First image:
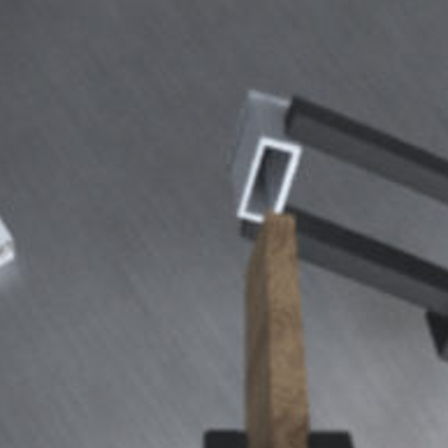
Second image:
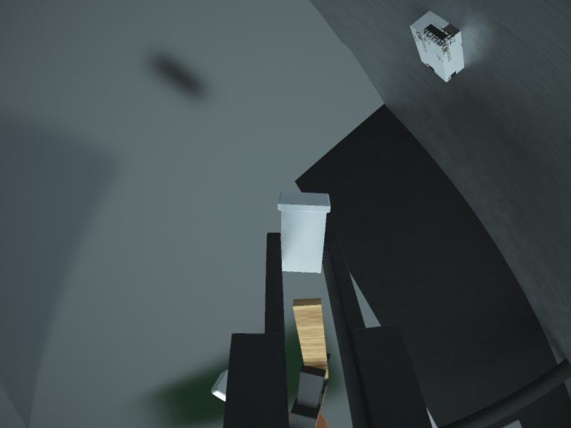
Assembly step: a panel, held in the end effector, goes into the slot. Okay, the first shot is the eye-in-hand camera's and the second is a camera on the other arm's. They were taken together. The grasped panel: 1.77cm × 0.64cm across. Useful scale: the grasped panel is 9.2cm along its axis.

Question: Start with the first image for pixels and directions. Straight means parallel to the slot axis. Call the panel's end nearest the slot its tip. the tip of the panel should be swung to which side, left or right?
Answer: left

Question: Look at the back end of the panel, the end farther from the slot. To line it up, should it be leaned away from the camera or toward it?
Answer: Toward it

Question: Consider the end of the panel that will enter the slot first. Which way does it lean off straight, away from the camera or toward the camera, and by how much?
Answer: Toward the camera, 8°

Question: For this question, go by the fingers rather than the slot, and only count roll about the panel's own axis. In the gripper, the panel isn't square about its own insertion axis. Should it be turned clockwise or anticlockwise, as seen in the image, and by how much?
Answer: anticlockwise, 12°

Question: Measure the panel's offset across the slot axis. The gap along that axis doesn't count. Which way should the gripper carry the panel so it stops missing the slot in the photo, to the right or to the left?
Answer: It should carry it to the right.

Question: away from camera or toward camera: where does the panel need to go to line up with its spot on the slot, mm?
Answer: toward camera, 4.3 mm
